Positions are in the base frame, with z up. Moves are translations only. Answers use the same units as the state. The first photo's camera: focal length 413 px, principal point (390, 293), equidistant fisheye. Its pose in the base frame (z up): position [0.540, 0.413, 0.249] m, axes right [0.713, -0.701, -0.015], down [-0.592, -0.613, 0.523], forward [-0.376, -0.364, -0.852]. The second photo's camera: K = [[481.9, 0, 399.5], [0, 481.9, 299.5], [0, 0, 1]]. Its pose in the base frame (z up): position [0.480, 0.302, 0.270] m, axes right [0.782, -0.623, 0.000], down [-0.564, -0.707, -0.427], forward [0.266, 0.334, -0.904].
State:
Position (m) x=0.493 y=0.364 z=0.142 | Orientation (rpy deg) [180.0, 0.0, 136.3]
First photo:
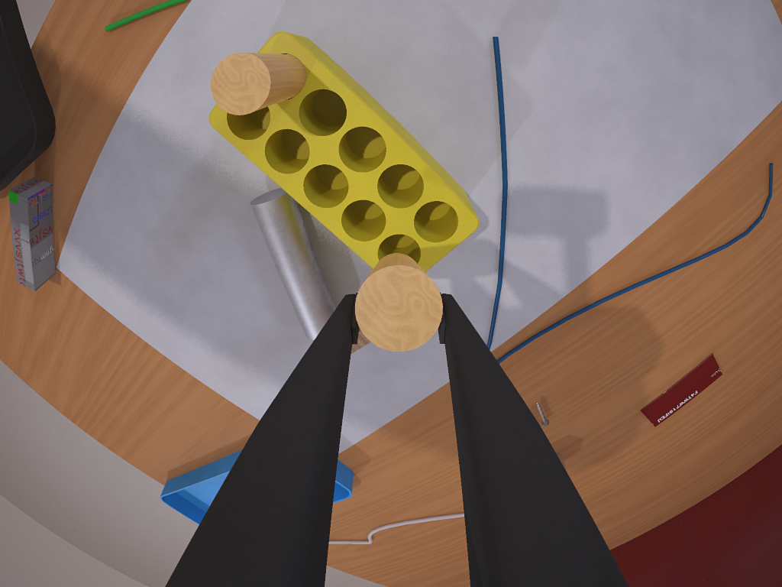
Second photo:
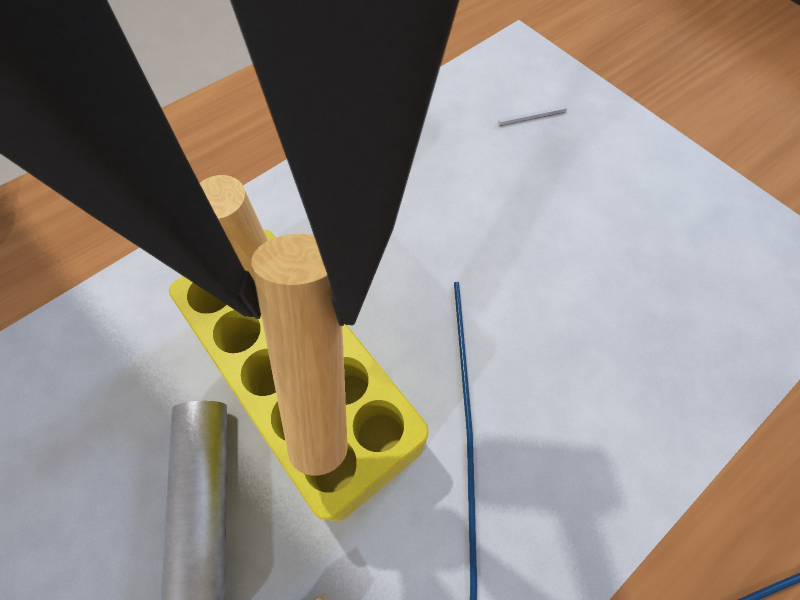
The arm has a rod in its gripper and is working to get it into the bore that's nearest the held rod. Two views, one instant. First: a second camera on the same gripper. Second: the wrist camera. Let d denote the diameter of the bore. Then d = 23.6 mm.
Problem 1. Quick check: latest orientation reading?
[180.0, 0.0, 136.3]

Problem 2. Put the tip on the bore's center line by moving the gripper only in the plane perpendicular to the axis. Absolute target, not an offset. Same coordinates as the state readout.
x=0.492 y=0.361 z=0.142

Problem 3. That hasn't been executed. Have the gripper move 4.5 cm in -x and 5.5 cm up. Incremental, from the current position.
x=-0.045 y=0.000 z=0.055
